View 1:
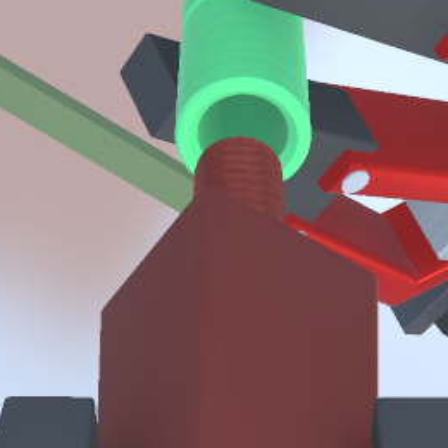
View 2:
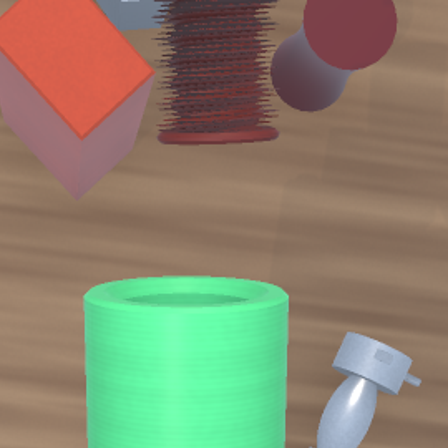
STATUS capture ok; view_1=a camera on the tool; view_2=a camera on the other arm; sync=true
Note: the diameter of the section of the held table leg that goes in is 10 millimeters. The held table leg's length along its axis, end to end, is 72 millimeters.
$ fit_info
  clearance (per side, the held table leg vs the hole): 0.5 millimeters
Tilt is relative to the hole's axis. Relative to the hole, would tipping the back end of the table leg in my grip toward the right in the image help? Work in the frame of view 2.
Yes

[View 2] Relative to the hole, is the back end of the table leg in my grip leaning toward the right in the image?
No

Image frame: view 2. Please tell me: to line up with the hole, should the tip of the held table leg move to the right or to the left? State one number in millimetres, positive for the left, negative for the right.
2.5

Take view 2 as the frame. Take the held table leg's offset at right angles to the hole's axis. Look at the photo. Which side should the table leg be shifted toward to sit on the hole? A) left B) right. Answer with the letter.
A

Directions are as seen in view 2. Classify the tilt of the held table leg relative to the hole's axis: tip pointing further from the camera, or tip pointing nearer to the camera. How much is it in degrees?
Further, 0.7°

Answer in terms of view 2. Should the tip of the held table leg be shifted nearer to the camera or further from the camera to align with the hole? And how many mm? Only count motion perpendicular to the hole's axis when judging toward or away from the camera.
Nearer, 2.4 mm

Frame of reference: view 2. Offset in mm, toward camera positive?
-2.4 mm
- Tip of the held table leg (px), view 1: (238, 170)
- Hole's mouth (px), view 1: (242, 139)
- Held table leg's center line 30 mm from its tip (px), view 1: (236, 362)
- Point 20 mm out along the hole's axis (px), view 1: (243, 242)
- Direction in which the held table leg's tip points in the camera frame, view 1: [0.02, -0.74, 0.68]
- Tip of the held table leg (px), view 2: (218, 140)
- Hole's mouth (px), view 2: (186, 290)
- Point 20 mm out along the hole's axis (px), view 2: (186, 23)
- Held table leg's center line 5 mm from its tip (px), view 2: (216, 73)
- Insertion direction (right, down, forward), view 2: [0.00, 0.95, 0.30]
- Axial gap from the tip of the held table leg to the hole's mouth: 11.4 mm
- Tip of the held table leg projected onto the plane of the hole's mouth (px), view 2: (217, 286)
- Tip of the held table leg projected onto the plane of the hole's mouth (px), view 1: (238, 114)
